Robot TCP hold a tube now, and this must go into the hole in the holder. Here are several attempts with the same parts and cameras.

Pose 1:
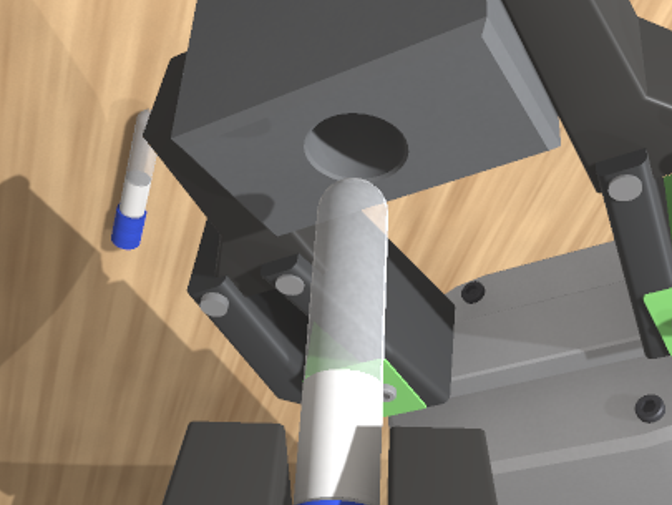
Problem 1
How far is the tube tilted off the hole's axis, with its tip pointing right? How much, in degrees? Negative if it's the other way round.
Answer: 0
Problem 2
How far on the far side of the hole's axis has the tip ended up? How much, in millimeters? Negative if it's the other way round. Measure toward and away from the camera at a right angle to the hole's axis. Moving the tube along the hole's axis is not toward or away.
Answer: 0
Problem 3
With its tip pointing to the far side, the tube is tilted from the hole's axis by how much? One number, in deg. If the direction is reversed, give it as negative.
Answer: 0
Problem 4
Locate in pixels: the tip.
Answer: (354, 186)
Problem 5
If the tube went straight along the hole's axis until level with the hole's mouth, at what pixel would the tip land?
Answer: (356, 149)

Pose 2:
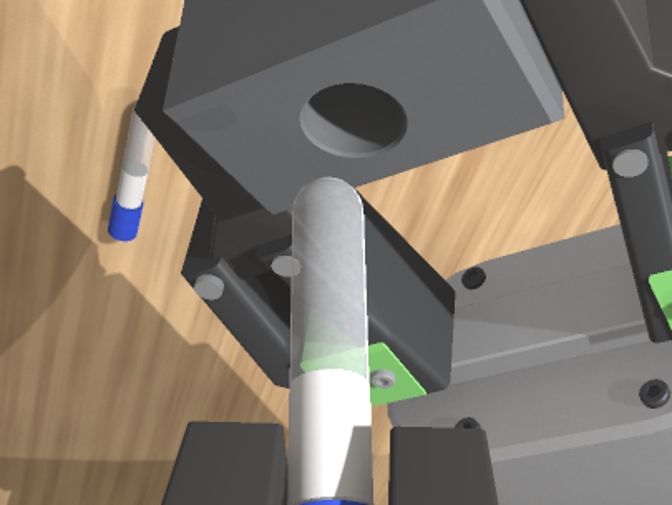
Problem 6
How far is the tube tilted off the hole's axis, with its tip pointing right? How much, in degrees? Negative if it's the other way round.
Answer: -4
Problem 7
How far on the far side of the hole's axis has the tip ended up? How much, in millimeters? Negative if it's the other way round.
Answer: 5
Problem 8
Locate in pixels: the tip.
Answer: (327, 185)
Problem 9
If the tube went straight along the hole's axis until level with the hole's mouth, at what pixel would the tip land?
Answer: (330, 145)

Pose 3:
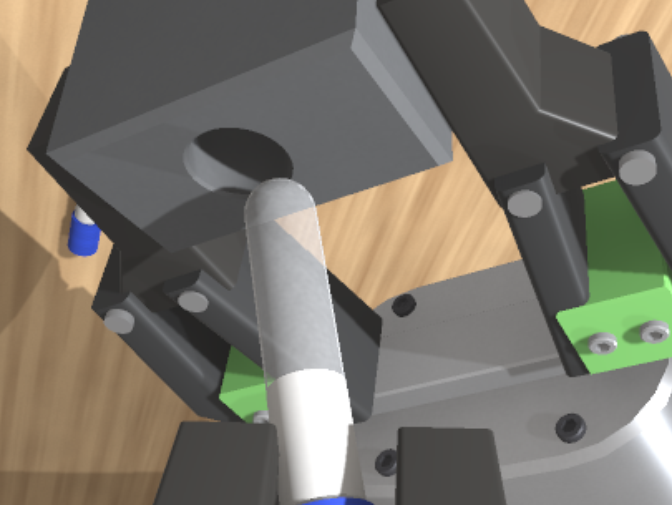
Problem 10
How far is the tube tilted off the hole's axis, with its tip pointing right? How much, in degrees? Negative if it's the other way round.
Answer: -11
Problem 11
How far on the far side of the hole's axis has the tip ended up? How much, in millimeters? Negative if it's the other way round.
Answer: 1
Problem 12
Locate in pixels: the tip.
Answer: (276, 186)
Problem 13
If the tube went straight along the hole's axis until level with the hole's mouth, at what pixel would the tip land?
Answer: (277, 176)

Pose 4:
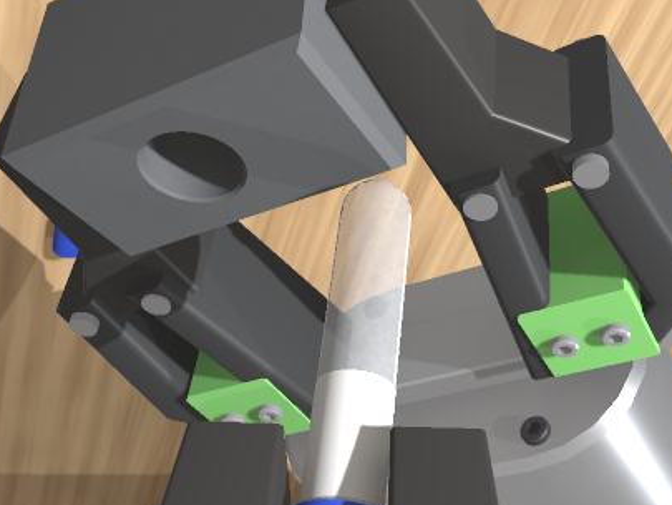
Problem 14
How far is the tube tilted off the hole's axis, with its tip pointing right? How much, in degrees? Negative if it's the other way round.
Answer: 3
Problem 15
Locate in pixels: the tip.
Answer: (379, 187)
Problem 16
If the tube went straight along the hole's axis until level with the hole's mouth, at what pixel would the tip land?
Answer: (379, 183)

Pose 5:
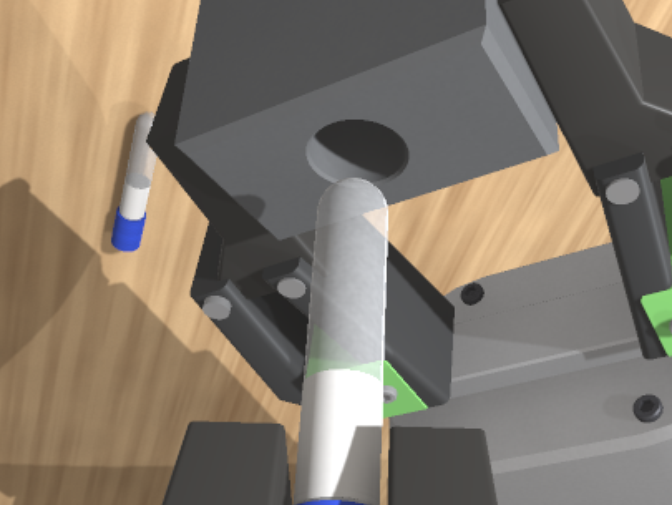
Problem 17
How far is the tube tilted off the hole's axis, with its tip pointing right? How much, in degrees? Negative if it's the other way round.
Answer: 0
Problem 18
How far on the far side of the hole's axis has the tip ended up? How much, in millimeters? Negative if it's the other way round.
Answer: -2
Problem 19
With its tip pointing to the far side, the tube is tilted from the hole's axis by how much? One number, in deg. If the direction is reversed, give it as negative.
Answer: 0
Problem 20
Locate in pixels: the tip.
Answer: (354, 186)
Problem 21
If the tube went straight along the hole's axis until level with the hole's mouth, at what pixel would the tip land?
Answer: (356, 146)
